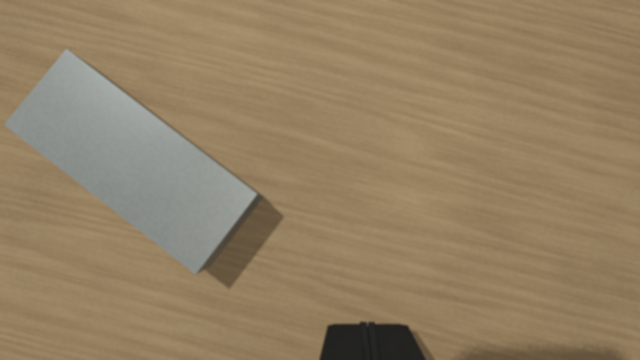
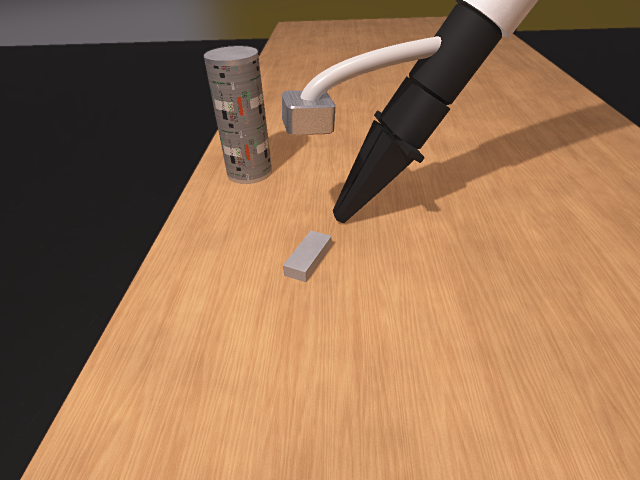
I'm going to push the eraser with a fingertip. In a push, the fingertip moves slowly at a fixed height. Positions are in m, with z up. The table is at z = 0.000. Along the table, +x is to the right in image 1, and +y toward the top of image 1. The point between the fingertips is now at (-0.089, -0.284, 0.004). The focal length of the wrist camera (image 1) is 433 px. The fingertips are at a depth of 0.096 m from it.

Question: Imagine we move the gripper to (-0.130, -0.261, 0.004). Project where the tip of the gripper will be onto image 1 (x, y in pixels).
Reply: (186, 228)

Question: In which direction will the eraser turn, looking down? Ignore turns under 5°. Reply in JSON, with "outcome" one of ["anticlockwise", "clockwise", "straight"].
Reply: {"outcome": "clockwise"}

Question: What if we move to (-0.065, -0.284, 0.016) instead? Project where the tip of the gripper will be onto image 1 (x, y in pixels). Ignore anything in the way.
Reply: (498, 351)

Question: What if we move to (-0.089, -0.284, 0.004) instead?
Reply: (366, 332)
